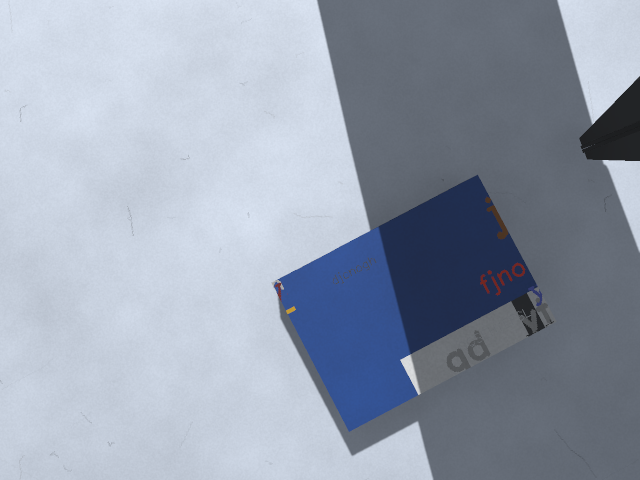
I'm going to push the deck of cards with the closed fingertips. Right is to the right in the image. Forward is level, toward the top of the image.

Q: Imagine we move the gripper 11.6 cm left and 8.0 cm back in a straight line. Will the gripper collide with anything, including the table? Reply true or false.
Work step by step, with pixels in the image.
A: Path of the gripper's tip: (594, 145) to (286, 359)
Height above the table: 0.9 cm to 0.9 cm
After 4.2 cm, a finger hits the deck of cards at (503, 224).
Answer: true
